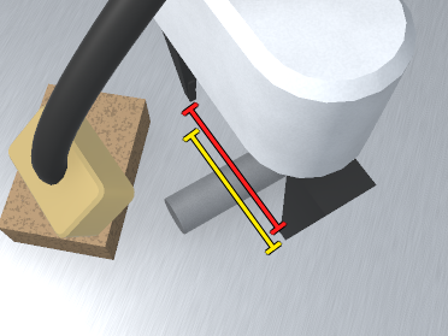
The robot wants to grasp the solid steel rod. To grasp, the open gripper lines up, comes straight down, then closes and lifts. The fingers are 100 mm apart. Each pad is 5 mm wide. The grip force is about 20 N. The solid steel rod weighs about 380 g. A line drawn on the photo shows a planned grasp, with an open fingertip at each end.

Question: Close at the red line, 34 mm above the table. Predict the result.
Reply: The fingers miss it, and close on air.
